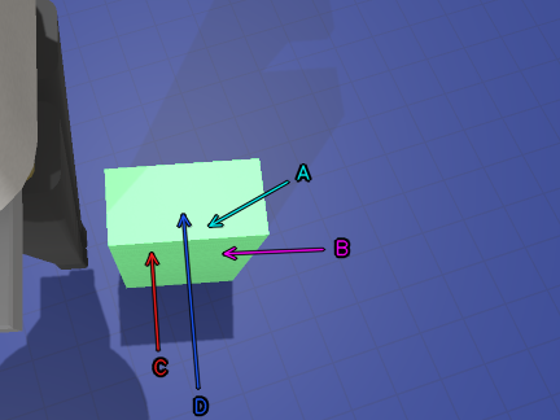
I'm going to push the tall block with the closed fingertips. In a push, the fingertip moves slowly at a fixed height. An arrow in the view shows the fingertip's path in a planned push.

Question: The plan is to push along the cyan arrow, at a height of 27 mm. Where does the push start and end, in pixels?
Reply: From [287, 181] to [210, 225]

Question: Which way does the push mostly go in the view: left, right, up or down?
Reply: left

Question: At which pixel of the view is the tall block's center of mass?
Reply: [180, 235]

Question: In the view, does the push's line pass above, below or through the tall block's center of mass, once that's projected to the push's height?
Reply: Through it

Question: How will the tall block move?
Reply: It slides along with almost no turn.
